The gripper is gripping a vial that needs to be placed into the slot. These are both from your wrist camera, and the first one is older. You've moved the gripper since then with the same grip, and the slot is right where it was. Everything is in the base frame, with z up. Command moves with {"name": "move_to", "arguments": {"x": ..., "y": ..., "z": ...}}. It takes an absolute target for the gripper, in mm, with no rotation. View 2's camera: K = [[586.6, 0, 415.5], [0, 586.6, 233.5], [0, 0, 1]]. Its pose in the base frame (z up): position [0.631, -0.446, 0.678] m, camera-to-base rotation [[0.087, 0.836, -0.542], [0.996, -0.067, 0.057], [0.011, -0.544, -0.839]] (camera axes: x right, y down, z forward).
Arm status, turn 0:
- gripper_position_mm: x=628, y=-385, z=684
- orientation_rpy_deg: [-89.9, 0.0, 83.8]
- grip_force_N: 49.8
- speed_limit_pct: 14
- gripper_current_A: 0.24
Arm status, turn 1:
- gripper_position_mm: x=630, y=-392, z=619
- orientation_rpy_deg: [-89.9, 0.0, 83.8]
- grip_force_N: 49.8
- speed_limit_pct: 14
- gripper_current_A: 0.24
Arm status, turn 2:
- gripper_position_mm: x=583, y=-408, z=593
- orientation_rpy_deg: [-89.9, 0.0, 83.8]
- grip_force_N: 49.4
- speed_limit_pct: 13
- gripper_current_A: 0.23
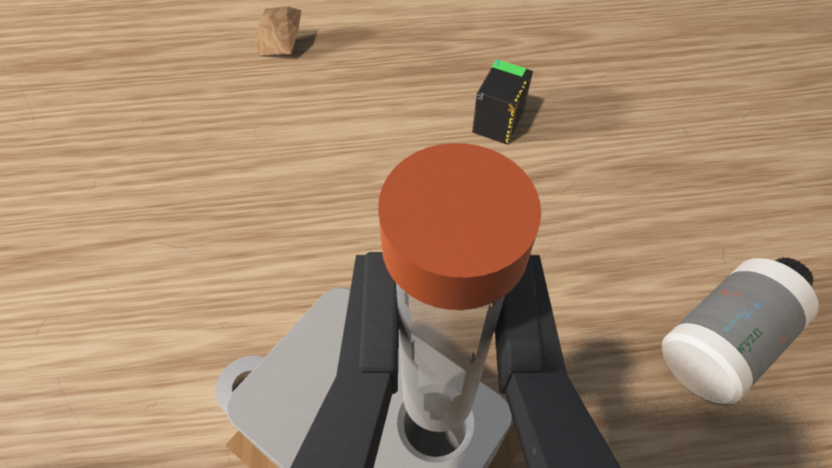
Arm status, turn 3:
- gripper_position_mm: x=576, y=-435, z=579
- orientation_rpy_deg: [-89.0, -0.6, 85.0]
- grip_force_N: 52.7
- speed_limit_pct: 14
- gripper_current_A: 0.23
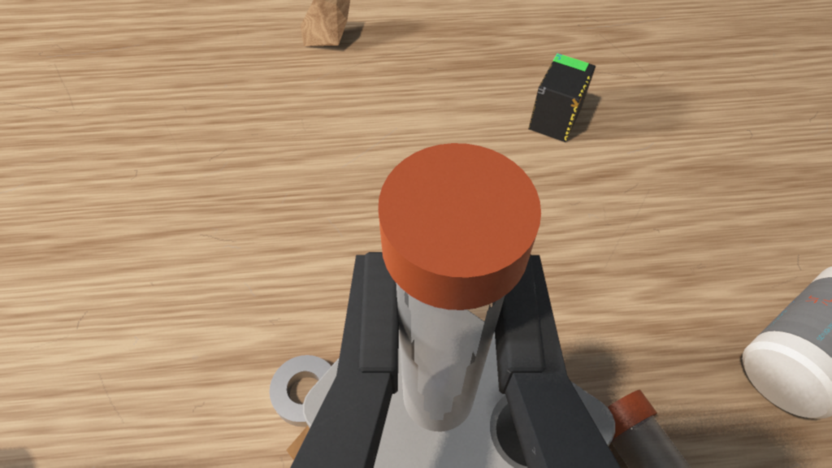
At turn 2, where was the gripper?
x=583, y=-408, z=593
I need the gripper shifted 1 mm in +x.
{"name": "move_to", "arguments": {"x": 577, "y": -435, "z": 579}}
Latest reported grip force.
52.7 N
